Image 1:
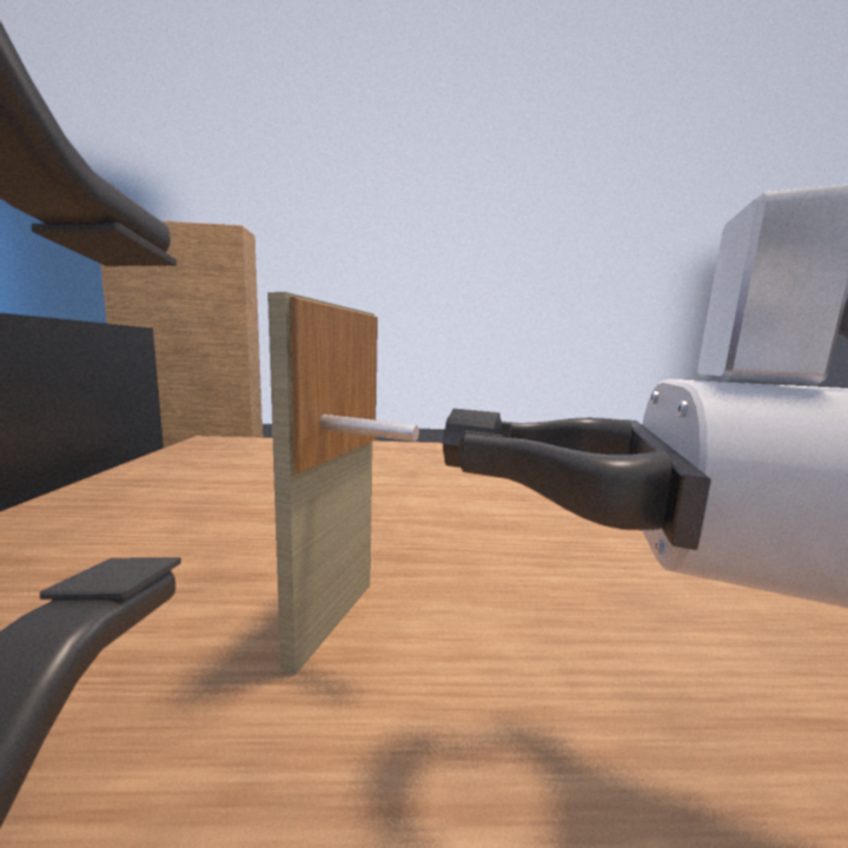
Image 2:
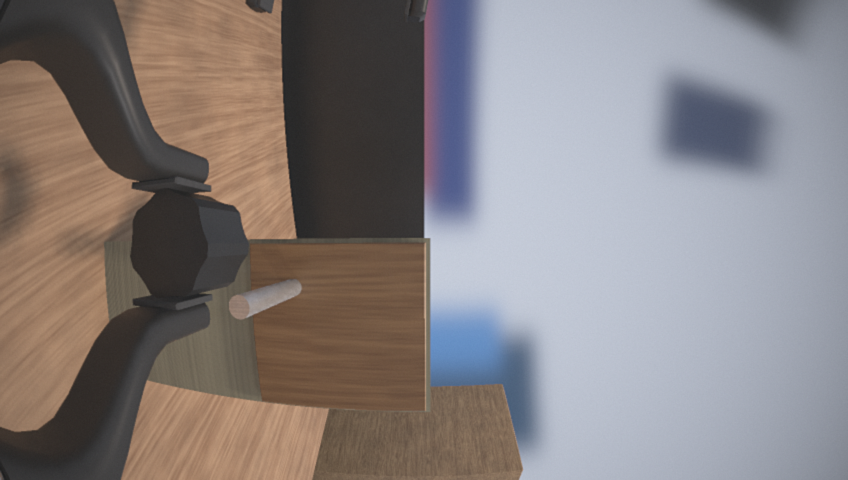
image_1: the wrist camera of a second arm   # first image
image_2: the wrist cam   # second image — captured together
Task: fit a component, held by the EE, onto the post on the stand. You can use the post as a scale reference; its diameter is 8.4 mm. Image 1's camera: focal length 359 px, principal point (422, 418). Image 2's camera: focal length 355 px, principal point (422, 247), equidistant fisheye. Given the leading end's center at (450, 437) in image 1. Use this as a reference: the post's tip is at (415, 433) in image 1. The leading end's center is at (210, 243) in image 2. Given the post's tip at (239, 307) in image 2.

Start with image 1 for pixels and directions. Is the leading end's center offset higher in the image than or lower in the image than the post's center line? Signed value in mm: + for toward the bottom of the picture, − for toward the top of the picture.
-0.1

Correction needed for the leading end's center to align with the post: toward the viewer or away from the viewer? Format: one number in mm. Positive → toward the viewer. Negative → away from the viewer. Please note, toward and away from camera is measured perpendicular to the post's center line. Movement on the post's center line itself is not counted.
-22.2

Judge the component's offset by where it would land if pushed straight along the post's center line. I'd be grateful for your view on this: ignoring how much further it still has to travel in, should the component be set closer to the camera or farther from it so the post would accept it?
farther

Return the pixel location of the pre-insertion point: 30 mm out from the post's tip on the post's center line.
(474, 440)

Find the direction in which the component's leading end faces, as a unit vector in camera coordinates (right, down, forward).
[-0.93, -0.10, 0.34]

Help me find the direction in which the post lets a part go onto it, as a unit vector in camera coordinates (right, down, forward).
[-0.93, -0.10, 0.34]

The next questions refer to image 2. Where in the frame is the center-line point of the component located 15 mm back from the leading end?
(176, 244)

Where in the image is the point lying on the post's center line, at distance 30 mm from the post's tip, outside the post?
(187, 326)

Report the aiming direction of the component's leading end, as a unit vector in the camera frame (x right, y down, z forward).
[-0.01, -0.02, 1.00]

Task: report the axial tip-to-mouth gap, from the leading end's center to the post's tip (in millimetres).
24.4 mm

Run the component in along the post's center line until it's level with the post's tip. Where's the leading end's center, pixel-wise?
(250, 243)

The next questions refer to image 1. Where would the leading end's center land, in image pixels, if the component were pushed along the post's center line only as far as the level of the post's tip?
(398, 430)

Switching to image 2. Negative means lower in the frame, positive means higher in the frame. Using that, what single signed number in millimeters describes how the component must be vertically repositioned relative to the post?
-20.2 mm

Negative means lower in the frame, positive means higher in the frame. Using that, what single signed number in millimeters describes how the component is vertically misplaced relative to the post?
+20.2 mm
